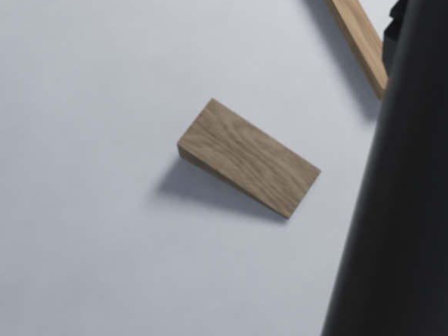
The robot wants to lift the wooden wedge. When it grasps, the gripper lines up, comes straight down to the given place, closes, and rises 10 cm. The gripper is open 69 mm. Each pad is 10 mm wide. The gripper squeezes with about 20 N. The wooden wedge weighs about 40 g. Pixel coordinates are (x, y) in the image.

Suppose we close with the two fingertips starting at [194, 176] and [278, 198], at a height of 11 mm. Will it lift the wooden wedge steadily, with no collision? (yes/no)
no
